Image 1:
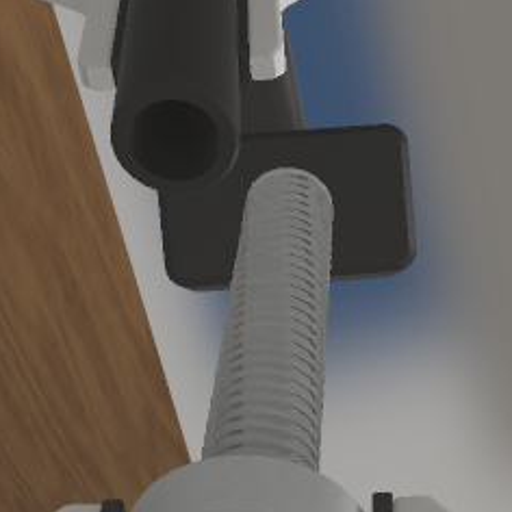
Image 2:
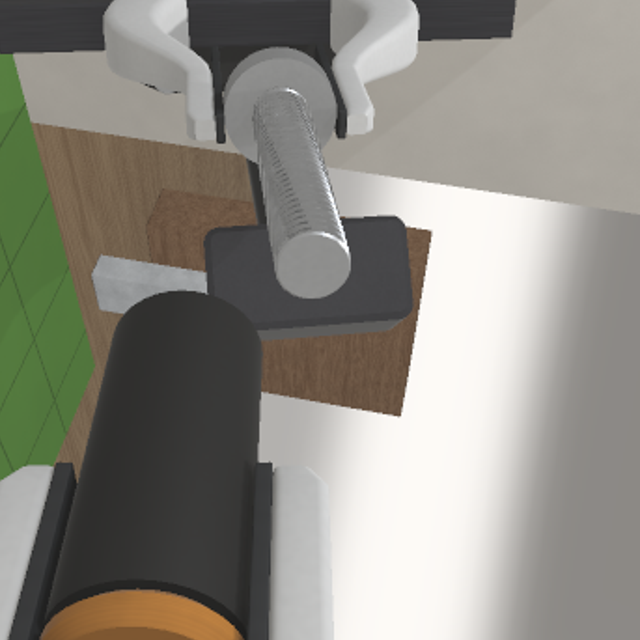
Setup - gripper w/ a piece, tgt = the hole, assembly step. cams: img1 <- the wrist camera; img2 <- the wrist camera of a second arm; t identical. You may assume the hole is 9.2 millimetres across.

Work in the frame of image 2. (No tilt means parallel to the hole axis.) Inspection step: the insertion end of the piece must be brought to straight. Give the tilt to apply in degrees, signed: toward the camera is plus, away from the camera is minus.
-4°

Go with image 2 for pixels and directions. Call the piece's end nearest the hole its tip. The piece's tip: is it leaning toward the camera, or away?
toward

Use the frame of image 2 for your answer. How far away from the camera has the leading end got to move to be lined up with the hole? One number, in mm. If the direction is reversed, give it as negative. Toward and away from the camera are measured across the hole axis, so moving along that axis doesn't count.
-1.2

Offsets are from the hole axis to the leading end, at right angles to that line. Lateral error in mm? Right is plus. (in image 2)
11.2 mm

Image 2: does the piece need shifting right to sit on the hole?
no
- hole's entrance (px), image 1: (175,141)
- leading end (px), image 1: (289,205)
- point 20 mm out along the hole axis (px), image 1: (168,257)
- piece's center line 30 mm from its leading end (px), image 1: (265,422)
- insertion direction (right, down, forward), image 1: [-0.11, -0.68, 0.72]
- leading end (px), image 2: (313,267)
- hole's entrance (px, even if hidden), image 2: (187,349)
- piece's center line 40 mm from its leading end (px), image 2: (281,119)
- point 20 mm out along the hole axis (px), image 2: (204,230)
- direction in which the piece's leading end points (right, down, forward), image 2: [0.09, 0.59, -0.80]
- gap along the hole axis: 16.2 mm
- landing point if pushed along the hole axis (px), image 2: (316,368)
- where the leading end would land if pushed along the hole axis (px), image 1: (283,115)

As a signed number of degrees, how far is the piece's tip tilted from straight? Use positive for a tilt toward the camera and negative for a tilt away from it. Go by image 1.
-3°

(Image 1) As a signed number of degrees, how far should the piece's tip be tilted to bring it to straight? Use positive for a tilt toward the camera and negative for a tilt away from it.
+3°
